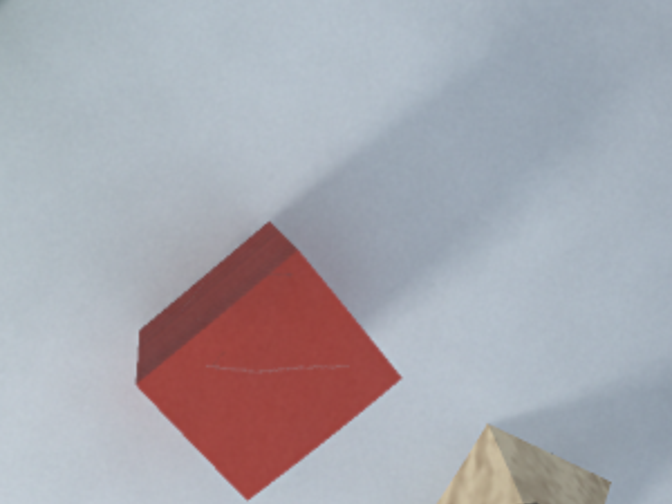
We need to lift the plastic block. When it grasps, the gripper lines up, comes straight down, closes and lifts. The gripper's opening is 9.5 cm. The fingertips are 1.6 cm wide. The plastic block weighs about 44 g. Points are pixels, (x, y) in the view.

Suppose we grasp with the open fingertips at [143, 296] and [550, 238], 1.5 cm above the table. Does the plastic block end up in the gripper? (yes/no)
no
